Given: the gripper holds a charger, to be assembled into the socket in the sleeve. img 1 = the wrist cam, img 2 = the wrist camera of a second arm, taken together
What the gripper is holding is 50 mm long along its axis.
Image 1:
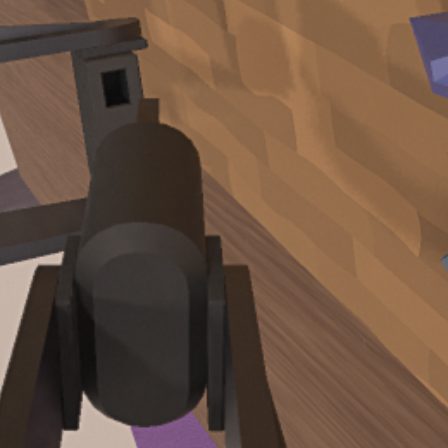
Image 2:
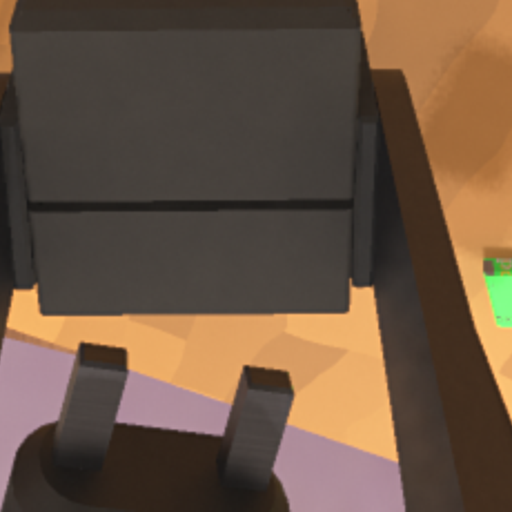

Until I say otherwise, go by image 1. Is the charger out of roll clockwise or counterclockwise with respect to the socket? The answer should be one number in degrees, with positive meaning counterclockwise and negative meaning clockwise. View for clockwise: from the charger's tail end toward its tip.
-6

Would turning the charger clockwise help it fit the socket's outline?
No.

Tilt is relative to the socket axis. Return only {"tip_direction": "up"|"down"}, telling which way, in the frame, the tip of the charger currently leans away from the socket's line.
{"tip_direction": "up"}

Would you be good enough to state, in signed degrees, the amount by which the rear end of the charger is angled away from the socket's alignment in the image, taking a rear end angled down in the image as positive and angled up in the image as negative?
+18°

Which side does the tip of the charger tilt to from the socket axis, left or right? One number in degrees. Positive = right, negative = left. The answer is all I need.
12

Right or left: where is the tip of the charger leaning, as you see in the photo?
right

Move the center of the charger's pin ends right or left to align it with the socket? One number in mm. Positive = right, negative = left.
-2

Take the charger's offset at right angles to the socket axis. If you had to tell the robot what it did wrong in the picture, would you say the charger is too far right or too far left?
I'd say it's too far right.

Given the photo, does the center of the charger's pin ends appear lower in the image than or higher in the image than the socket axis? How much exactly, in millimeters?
lower, 1 mm

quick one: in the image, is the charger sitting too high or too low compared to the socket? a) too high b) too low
b
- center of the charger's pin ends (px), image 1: [150, 160]
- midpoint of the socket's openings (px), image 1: [123, 137]
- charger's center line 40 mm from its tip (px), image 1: [144, 297]
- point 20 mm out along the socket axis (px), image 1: [139, 157]
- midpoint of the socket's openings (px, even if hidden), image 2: [195, 274]
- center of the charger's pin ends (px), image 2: [188, 365]
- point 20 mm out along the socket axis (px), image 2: [199, 390]
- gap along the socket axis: 19 mm
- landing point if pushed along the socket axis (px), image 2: [184, 258]
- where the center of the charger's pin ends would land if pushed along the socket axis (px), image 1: [134, 141]
